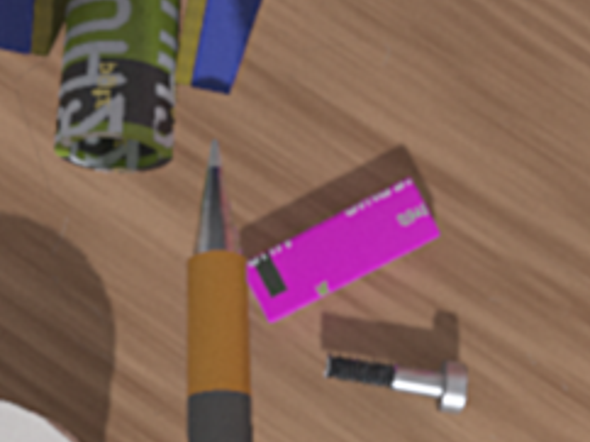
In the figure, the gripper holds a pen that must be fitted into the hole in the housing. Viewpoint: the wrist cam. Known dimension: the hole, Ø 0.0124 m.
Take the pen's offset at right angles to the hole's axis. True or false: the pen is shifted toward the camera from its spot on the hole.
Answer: True
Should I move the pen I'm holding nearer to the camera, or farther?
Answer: I should move it farther.
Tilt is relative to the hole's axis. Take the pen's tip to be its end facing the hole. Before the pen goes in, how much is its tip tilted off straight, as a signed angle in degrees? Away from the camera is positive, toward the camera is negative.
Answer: +9.2°
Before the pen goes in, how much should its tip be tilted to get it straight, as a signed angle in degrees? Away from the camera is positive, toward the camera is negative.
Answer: -9.2°
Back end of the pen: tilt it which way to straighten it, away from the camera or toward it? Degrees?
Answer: Away from the camera, 9.2°
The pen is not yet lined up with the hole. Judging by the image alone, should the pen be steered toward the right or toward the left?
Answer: Toward the left
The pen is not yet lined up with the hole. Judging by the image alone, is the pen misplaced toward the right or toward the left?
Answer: Toward the right
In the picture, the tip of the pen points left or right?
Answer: left
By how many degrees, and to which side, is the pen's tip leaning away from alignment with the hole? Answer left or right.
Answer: 2.3 degrees, left
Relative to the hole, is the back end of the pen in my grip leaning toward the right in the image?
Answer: Yes
